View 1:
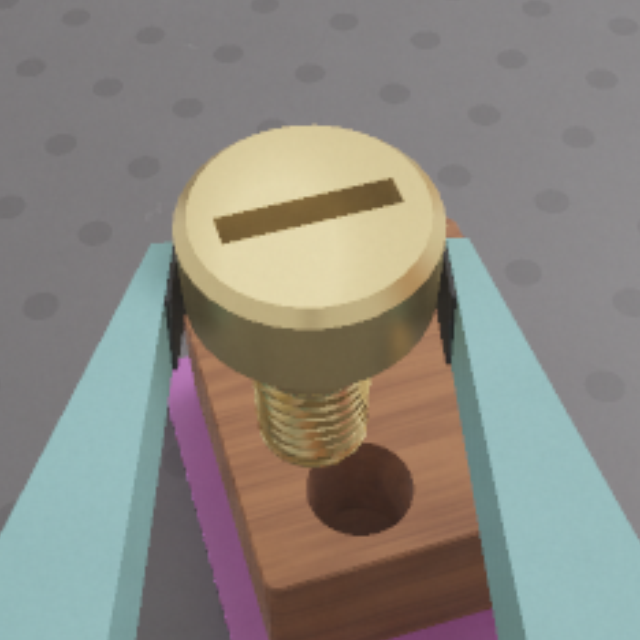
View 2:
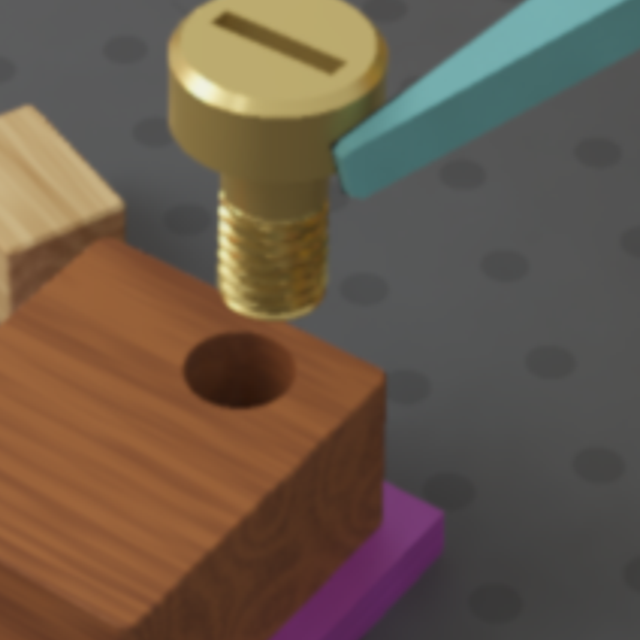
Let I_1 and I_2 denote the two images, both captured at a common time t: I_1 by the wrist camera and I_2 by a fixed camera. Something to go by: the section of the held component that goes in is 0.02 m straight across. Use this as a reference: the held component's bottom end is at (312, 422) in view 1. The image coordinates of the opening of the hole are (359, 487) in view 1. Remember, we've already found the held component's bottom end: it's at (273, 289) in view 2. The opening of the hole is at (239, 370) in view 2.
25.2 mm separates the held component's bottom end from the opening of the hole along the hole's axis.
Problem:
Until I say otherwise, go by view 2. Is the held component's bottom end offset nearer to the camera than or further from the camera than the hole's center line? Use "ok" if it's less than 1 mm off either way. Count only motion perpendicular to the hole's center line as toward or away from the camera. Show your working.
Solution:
View 2: leading end at (273, 289), hole at (239, 370)
View 1: leading end at (312, 422), hole at (359, 487)
Let g be the gap along the axis, d the offset away from view 2's camera, and s the offset to the right in view 2
s ≈ 6.2 mm
In view 2 it looks 14.4 mm out along the axis: 0.73 g + 0.68 d = 14.4
In view 1 it looks 11.5 mm out along the axis: 0.51 g - 0.5 d - 0.7 s = 11.5
Solving: g = 25.2 mm, d = -5.9 mm
Answer: nearer
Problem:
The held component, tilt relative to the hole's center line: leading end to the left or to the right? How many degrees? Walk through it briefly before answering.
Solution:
Leading end at (273, 289)
50 mm back along its center line: (277, 65)
If it were straight, that would be at (273, 72)
The difference has a component of 4.4 px to the right
At about 5.77 px/mm, that's 4.4 / 5.77 = 0.8 mm
Its top leans asin(0.8 / 50) = 1° that way, so its leading end points to the left
Answer: 1 degree left
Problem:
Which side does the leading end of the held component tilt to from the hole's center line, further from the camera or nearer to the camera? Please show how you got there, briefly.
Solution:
Leading end at (273, 289)
50 mm back along its center line: (277, 65)
If it were straight, that would be at (273, 72)
The difference has a component of 7.4 px further from the camera
At about 3.57 px/mm, that's 7.4 / 3.57 = 2.1 mm
Its top leans asin(2.1 / 50) = 2° that way, so its leading end points nearer to the camera
Answer: nearer
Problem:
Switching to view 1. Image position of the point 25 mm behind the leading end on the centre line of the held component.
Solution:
(311, 339)
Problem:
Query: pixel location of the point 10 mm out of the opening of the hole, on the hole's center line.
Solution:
(359, 460)
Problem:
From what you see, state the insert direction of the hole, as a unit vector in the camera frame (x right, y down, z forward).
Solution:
[0.04, 0.62, 0.78]
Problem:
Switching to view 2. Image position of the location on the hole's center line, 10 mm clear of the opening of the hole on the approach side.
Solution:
(239, 330)
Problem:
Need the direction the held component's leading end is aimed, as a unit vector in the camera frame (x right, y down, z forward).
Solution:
[0.02, 0.82, 0.57]
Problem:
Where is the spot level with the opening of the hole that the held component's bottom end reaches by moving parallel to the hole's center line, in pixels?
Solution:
(272, 392)
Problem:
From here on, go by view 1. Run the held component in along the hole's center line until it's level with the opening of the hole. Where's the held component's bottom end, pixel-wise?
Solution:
(316, 494)
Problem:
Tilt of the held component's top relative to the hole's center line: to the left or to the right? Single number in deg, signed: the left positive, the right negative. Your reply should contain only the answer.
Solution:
-1
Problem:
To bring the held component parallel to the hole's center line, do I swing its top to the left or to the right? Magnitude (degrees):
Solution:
1 degree left
